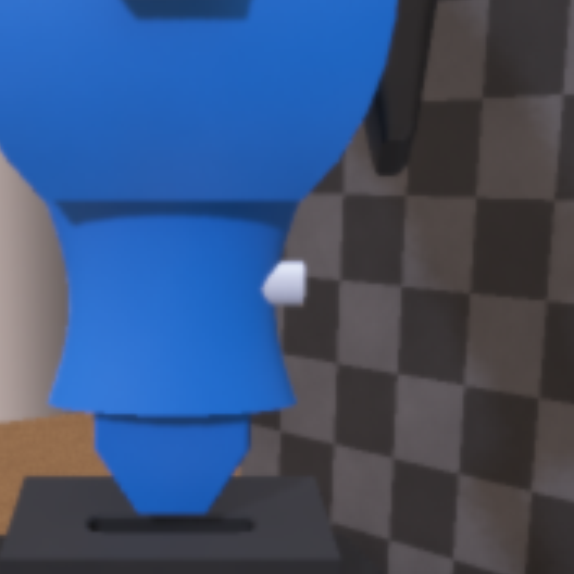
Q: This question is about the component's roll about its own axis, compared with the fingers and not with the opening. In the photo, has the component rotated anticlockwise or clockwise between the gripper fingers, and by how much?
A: It has rotated 4° clockwise between the fingers.
